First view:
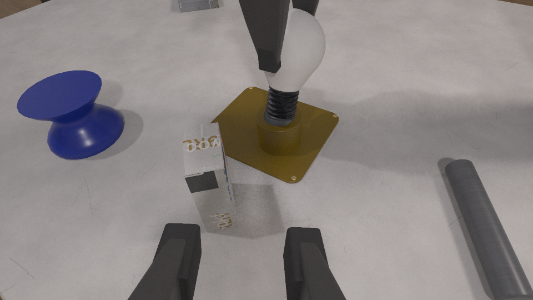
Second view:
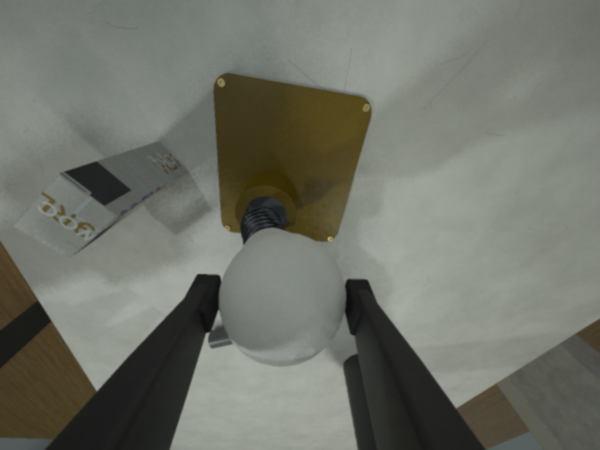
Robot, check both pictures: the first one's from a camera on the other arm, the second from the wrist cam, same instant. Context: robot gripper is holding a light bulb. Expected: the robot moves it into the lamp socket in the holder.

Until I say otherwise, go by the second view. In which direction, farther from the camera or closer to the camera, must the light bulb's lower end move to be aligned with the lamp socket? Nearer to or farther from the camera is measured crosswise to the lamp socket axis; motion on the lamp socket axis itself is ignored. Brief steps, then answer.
The second view: leading end at [260, 222], lamp socket at [266, 215]
The first view: leading end at [280, 114], lamp socket at [278, 115]
Let g be the gap along the axis, d the offset away from the second view's camera, and s the offset to the right in the second view
s ≈ -2.7 mm
In the second view it looks 5.5 mm out along the axis: 0.5 g + 0.87 d + 0.02 s = 5.5
In the first view it looks 0.7 mm out along the axis: 0.75 g - 0.42 d + 0.51 s = 0.7
Solving: g = 4.8 mm, d = 3.6 mm
Final answer: Closer
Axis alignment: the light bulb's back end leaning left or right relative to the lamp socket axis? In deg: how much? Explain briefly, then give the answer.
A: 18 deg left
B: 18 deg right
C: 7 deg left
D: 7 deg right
Leading end at [260, 222]
50 mm back along its center line: [279, 280]
If it were straight, that would be at [244, 281]
The difference has a component of 34.1 px right
At about 2.25 px/mm, that's 34.1 / 2.25 = 15.2 mm
Its back end leans asin(15.2 / 50) = 18° that way, so its leading end points left
Final answer: B
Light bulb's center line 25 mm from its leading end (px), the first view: [284, 86]
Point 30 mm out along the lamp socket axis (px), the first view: [278, 87]
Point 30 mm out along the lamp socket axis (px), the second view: [259, 242]
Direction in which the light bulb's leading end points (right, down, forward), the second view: [-0.33, -0.53, 0.78]
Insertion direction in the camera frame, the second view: [-0.03, -0.53, 0.85]
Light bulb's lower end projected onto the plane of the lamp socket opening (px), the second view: [261, 219]
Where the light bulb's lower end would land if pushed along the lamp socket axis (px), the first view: [280, 118]
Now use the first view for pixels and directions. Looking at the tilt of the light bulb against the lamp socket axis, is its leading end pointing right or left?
Left
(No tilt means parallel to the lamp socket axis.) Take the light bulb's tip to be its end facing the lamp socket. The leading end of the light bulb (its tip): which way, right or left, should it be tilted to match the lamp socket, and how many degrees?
Right, 9°
